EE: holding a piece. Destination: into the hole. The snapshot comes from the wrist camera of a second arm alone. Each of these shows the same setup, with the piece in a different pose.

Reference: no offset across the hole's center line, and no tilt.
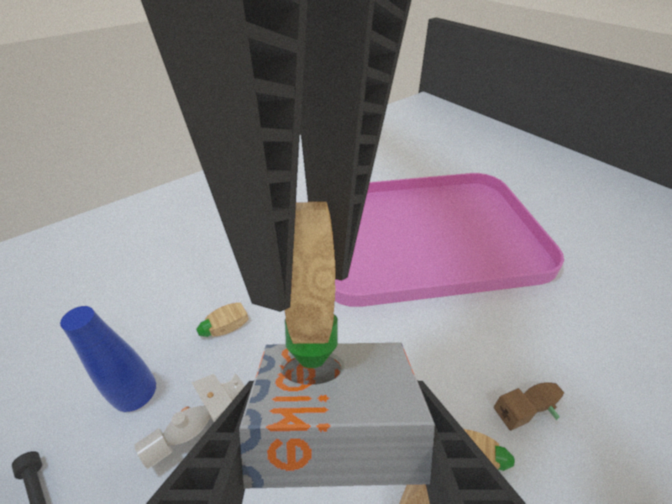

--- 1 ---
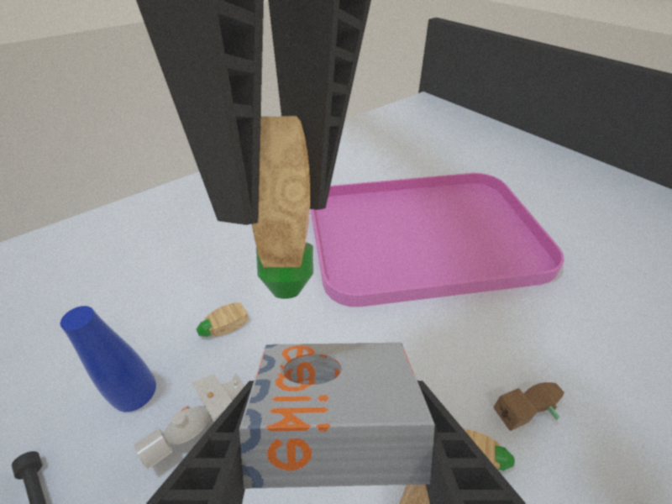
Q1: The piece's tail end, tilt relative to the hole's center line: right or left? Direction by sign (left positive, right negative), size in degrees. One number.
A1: 0
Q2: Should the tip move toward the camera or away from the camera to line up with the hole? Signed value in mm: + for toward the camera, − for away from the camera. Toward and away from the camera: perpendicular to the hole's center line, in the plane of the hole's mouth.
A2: 0
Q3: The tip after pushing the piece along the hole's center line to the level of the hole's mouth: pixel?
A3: (289, 368)

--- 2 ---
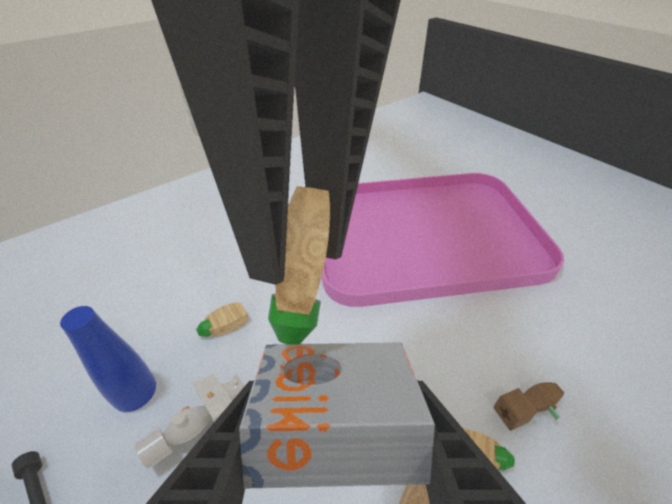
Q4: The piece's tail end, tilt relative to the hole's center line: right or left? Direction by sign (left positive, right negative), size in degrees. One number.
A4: -11
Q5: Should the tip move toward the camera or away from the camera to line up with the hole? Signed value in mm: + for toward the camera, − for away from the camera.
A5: +5
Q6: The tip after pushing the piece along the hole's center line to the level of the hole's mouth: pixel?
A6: (290, 357)

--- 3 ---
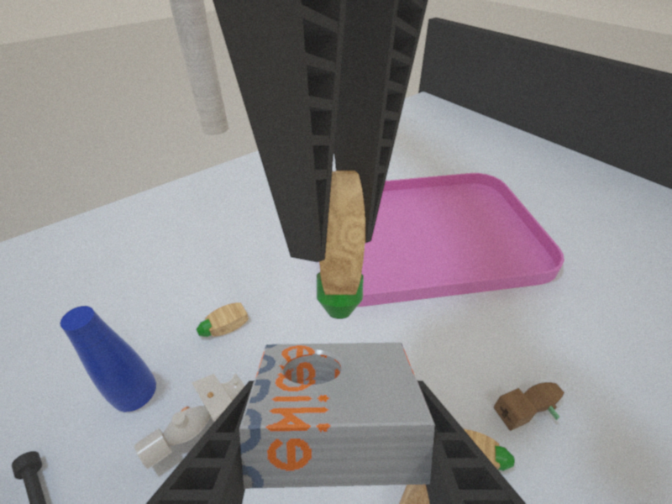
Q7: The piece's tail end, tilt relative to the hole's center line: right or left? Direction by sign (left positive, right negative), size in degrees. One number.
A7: -1
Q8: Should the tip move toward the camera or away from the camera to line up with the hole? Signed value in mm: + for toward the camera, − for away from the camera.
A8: +15
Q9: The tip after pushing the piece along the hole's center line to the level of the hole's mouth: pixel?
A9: (339, 339)

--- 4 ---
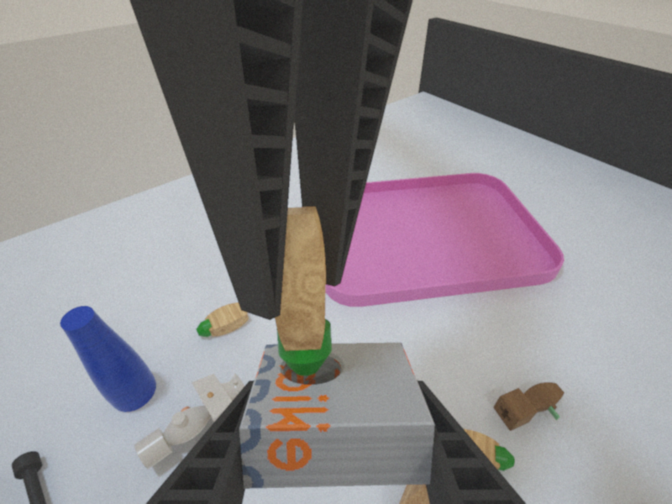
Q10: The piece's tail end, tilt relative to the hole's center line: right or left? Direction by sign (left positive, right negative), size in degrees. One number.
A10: +2
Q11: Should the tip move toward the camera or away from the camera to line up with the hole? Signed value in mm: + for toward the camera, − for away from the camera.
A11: -2
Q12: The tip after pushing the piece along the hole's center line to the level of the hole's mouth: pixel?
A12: (306, 370)

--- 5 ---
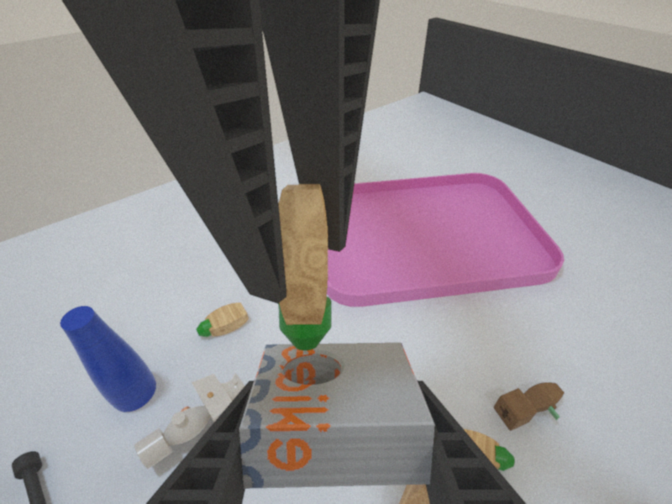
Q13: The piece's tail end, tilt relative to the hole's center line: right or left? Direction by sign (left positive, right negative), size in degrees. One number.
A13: 0
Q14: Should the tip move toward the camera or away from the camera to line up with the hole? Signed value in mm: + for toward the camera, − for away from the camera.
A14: +1
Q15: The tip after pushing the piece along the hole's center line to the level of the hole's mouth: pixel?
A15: (306, 363)

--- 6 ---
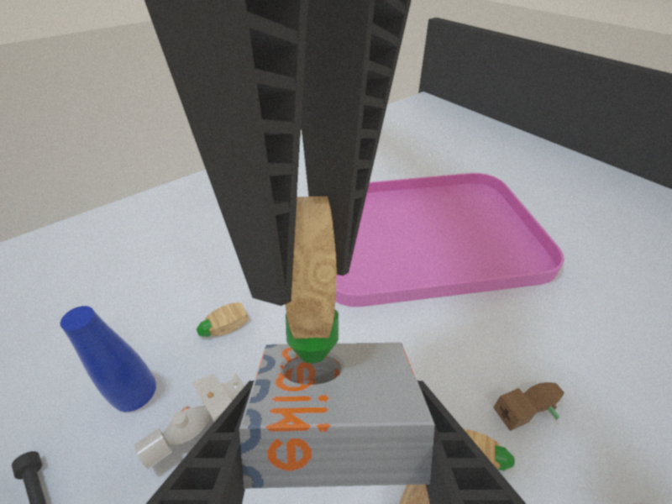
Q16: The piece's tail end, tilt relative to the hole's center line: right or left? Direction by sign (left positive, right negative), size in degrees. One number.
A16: 0
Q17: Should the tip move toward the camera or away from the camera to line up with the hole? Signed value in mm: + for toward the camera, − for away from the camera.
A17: 0
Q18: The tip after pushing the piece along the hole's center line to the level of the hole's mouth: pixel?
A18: (313, 365)

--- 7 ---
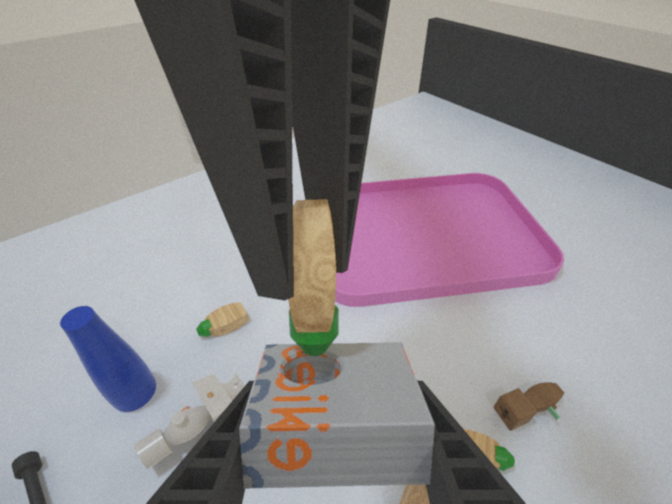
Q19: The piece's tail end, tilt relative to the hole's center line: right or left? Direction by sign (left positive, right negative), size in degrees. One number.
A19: +1
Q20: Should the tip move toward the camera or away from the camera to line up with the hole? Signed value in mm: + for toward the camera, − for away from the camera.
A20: +7
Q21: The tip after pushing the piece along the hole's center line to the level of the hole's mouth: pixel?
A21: (314, 353)
